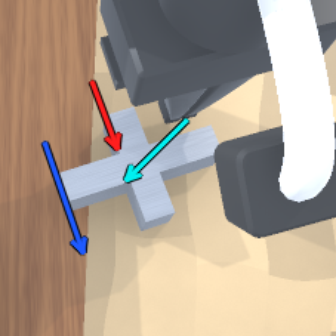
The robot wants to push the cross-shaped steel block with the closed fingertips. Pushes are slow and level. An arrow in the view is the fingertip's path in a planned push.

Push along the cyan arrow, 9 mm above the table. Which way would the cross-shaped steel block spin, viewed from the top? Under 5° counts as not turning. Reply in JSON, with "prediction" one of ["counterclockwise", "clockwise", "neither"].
{"prediction": "neither"}
